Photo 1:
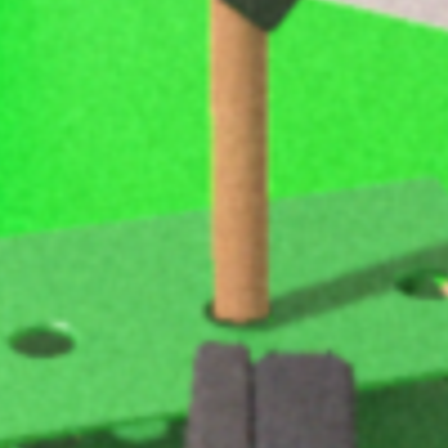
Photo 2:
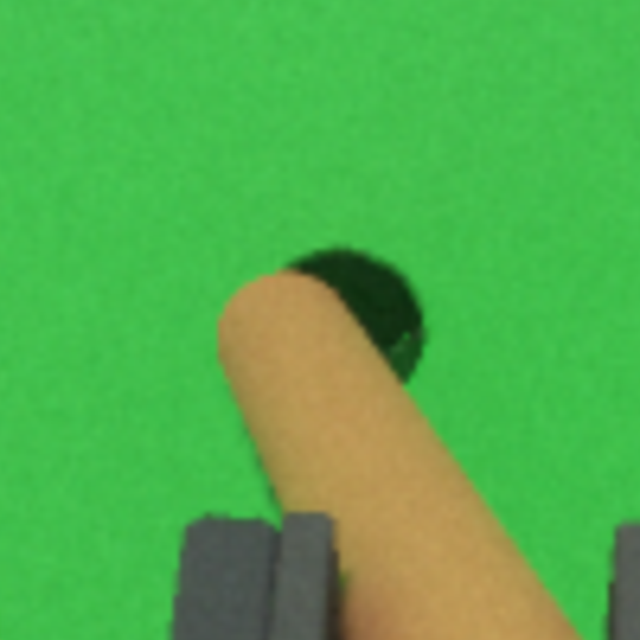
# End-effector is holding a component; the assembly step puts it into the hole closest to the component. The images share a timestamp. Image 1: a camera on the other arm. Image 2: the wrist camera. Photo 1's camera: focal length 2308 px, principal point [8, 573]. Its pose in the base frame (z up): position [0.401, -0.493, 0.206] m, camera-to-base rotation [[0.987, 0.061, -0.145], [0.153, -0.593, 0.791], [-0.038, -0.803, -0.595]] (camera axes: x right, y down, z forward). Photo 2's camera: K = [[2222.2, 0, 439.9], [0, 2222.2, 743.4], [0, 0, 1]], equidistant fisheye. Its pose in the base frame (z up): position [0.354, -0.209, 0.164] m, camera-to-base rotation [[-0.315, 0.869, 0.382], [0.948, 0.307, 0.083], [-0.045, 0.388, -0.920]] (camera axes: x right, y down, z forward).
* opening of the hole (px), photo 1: [237, 310]
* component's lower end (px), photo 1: [242, 316]
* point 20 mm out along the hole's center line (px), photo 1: [240, 181]
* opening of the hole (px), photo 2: [341, 336]
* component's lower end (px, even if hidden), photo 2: [282, 336]
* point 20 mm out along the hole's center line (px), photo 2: [303, 426]
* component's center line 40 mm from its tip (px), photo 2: [421, 581]
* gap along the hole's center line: 1 mm
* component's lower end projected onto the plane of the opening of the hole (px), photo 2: [284, 332]
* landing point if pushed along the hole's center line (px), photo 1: [242, 321]

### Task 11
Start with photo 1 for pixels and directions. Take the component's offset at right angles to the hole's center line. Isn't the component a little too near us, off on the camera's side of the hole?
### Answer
Yes

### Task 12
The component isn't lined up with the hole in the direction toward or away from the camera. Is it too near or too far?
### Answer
Too near

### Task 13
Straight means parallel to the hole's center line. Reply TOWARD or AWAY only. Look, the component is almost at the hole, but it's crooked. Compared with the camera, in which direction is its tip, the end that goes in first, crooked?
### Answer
TOWARD

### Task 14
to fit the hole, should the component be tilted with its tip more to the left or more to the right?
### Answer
left

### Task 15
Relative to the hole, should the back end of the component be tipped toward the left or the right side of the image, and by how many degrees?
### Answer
Toward the right side, 2 degrees

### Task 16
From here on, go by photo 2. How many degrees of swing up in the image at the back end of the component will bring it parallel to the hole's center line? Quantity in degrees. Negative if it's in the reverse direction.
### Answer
2

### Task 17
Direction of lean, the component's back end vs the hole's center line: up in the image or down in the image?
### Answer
down
